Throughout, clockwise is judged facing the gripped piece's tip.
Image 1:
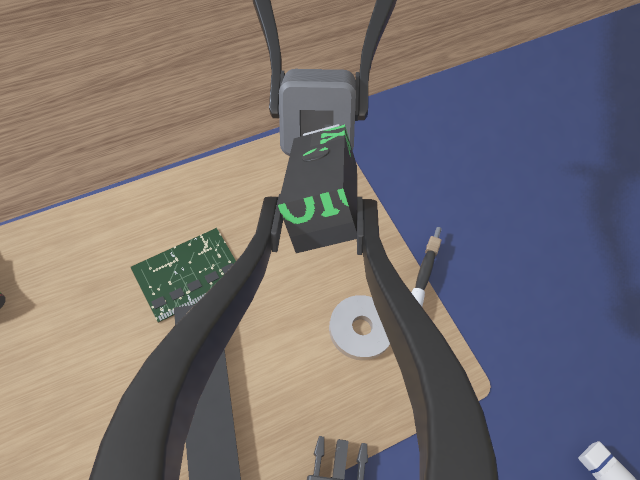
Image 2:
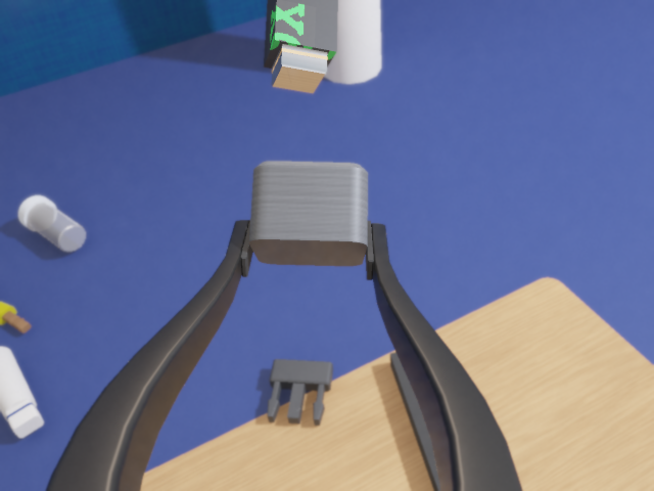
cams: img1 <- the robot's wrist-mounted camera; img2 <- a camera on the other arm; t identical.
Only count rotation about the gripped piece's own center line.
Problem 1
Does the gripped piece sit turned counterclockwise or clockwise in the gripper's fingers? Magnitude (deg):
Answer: Clockwise, 17.3 degrees
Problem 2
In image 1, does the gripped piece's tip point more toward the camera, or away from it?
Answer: Away
